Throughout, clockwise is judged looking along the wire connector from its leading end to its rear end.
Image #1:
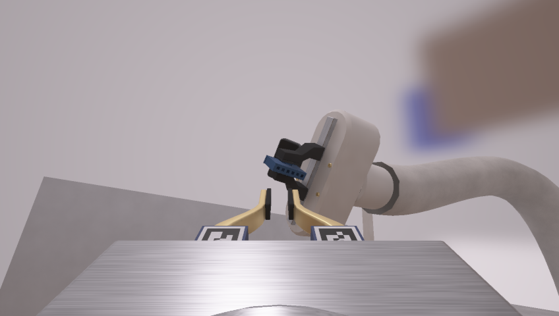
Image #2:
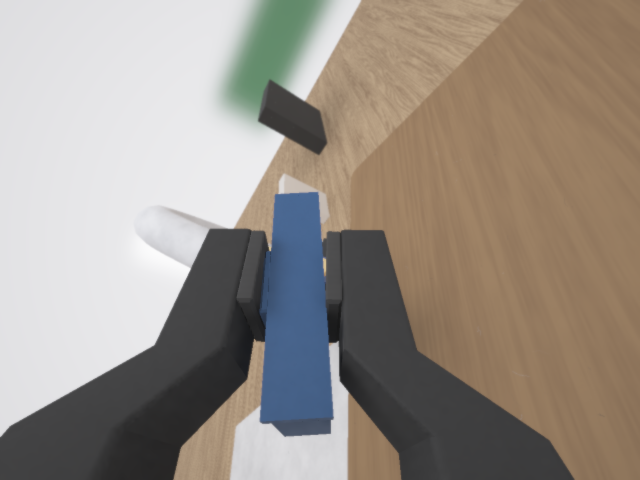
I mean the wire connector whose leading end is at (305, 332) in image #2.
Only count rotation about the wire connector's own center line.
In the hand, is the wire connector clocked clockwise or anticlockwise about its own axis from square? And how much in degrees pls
4.1 deg clockwise

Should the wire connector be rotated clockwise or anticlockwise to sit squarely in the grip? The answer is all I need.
Anticlockwise
